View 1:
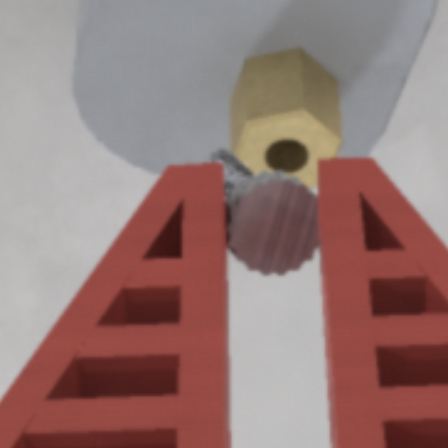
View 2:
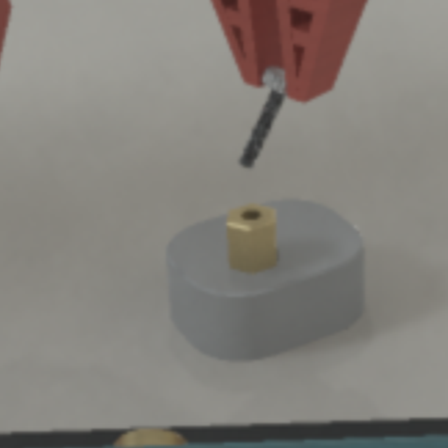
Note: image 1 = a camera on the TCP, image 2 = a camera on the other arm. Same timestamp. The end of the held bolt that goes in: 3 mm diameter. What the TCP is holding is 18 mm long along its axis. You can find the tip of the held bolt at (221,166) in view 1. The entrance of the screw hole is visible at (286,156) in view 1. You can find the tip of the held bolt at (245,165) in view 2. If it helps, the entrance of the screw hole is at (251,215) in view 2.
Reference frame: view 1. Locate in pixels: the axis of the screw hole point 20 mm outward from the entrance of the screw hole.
(294,322)
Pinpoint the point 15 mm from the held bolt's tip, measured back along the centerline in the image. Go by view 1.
(267,217)
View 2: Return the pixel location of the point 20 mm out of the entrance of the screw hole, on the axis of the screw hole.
(245,110)
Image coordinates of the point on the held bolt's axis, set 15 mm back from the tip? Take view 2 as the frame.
(279,90)
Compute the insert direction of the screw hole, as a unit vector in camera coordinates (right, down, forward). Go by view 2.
[0.01, 0.93, 0.37]
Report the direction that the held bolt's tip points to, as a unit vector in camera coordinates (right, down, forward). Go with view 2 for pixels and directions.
[-0.42, 0.89, 0.18]
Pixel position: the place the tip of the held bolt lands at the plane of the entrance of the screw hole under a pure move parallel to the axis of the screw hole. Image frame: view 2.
(246,196)
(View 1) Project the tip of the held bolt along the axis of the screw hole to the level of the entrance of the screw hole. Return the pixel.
(220,117)
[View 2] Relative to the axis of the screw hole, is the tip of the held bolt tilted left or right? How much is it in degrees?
left, 26°
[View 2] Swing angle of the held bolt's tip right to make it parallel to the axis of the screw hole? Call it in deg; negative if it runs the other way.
26
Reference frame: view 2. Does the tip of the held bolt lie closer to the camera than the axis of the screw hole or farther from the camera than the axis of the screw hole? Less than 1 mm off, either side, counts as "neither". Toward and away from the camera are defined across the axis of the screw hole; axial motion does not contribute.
farther
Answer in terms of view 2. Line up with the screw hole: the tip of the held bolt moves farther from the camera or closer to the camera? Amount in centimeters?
closer, 0.68 cm
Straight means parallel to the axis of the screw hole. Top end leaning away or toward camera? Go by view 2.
away
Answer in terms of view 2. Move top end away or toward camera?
toward
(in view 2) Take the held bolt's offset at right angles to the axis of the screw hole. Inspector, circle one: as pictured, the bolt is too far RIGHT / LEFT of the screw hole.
Left
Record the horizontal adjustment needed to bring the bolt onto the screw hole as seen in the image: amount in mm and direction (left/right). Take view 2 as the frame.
0.6 mm right
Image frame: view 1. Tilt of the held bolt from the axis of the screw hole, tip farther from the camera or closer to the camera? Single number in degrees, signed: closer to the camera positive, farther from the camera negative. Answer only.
-24
